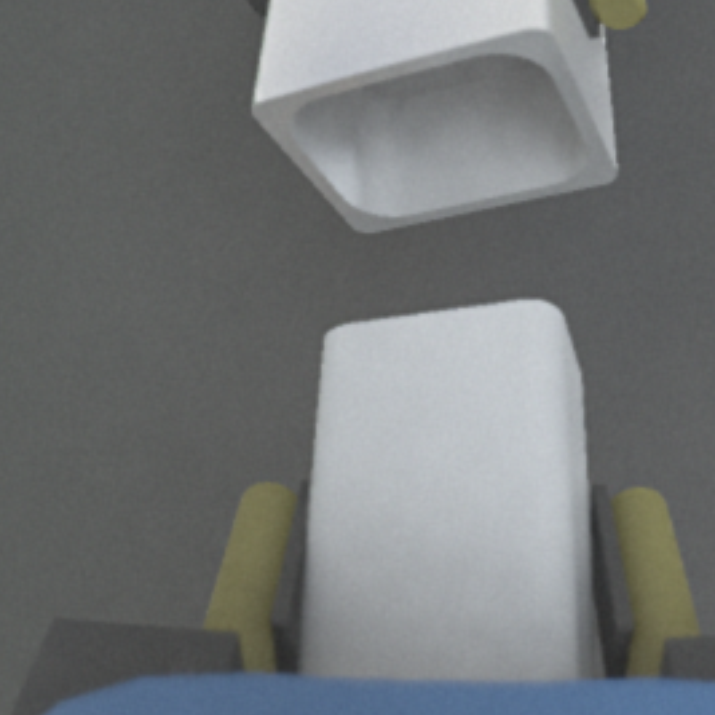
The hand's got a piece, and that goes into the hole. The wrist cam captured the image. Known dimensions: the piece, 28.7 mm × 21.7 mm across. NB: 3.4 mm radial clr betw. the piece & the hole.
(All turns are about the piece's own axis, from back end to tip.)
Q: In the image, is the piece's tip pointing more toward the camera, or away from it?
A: away
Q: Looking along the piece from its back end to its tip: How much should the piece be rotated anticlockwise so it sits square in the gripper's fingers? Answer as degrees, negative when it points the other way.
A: -15
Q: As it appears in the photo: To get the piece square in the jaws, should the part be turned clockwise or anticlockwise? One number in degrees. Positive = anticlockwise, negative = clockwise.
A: -15
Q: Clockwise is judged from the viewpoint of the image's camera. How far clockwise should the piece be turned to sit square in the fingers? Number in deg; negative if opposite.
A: 15
